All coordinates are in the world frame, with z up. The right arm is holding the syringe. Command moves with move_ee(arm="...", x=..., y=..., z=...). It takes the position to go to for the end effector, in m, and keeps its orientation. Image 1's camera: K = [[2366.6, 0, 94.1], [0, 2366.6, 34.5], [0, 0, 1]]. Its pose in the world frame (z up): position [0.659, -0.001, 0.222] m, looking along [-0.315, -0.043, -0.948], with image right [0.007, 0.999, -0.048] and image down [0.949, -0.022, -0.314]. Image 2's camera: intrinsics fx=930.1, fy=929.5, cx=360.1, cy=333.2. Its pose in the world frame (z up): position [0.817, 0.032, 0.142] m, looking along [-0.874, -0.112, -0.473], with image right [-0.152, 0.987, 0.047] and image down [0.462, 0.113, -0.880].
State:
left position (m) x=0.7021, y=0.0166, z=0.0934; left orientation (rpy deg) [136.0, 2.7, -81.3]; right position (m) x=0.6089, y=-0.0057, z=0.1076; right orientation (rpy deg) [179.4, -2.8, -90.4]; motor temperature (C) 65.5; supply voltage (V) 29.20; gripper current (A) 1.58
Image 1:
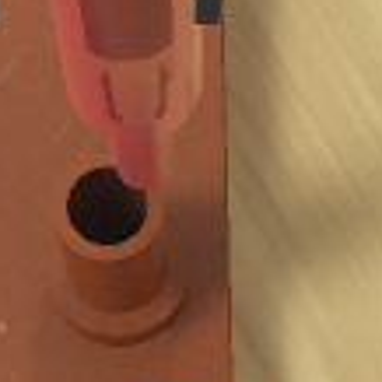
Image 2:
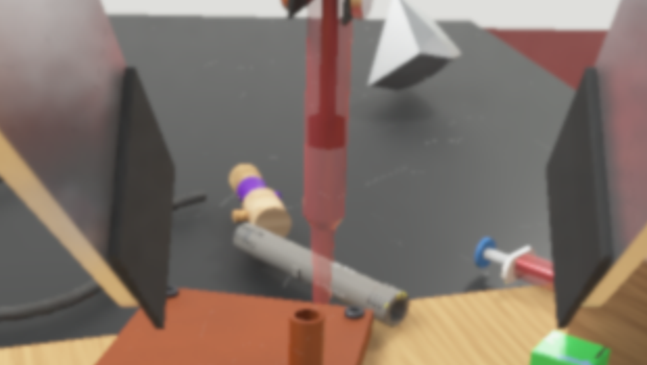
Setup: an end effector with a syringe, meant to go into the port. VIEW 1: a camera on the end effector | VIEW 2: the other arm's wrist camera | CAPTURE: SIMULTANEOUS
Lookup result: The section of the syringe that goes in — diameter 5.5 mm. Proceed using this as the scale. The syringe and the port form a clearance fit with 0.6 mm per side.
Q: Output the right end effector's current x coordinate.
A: 0.6089 m
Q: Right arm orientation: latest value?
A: [179.4, -2.8, -90.4]
